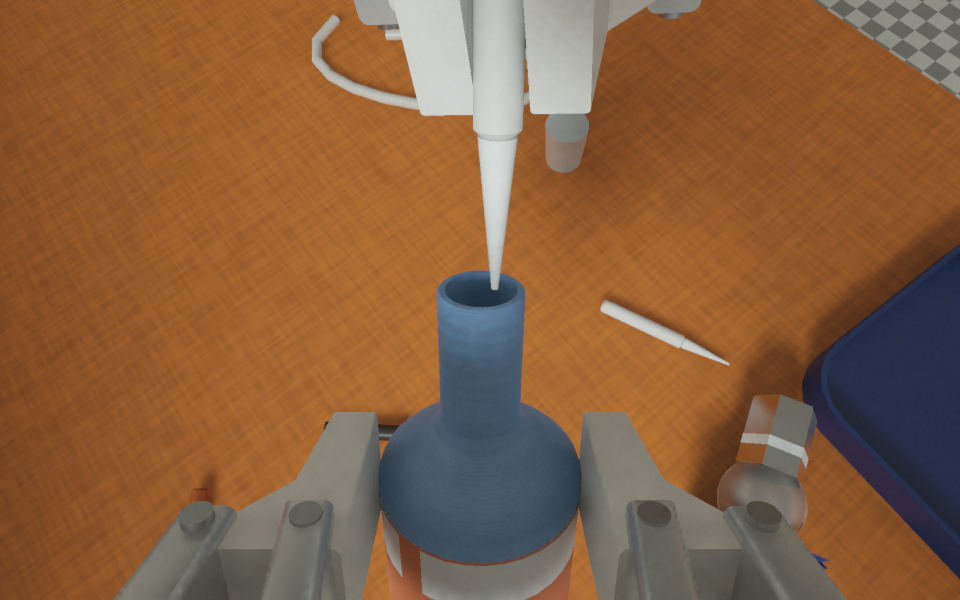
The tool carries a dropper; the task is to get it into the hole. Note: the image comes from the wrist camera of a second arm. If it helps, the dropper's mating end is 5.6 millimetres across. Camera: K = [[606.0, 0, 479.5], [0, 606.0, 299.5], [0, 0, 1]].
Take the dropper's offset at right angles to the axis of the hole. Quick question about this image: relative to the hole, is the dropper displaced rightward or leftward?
It's displaced rightward.
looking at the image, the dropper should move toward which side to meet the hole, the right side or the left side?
the left side
